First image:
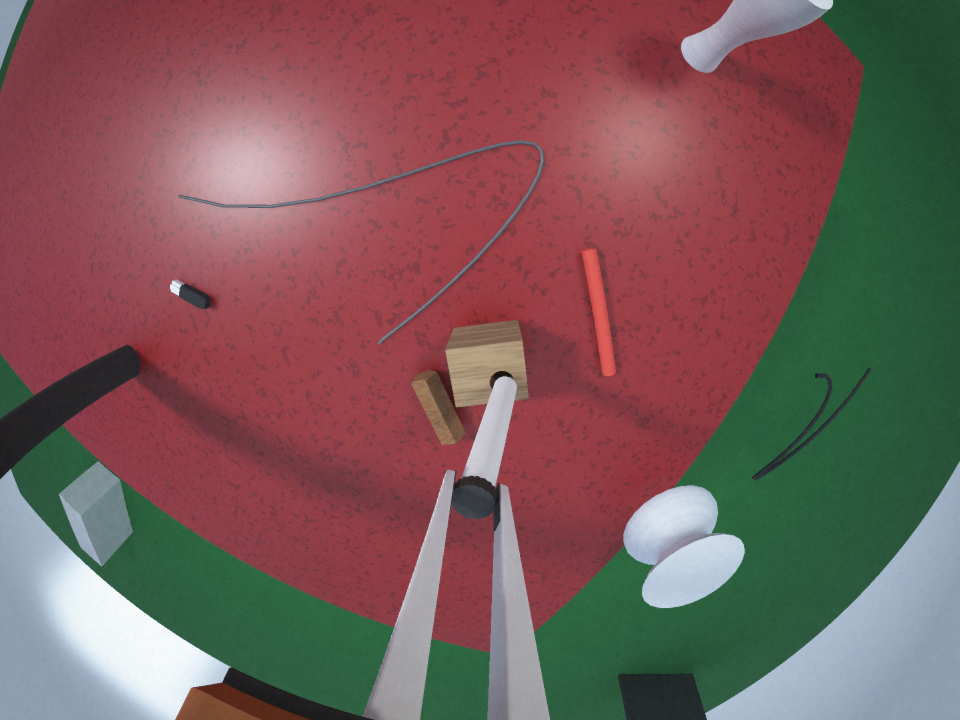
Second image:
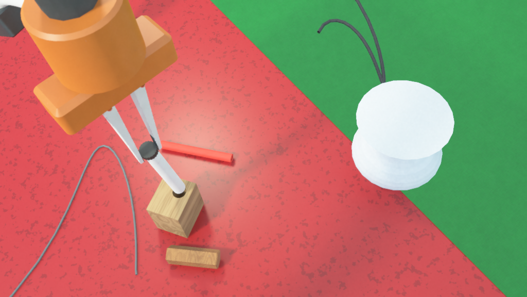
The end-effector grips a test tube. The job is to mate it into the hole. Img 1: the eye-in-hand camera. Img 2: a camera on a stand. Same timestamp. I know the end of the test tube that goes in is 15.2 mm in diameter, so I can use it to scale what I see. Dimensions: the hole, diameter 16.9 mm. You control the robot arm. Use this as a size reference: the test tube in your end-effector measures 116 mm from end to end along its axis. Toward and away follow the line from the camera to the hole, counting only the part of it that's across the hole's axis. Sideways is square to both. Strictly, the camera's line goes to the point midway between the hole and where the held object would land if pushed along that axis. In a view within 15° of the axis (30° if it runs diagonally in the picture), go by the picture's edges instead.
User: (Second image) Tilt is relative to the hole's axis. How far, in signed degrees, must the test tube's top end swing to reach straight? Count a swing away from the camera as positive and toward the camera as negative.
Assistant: +5°
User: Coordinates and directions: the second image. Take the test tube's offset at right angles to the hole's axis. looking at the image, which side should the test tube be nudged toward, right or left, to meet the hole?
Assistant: left
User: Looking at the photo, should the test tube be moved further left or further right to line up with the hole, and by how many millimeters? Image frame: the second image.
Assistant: Further left, 2.0 mm
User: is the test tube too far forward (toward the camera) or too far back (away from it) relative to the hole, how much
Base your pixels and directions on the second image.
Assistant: too far back, 1.1 mm
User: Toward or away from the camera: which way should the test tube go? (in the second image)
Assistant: Toward the camera
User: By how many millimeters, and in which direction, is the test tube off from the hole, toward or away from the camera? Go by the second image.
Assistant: 1.1 mm away from the camera
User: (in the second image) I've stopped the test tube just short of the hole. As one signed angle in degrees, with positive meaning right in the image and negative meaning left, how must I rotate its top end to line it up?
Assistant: 6°
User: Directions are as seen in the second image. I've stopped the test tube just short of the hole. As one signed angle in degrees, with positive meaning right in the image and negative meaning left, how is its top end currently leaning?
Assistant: -6°
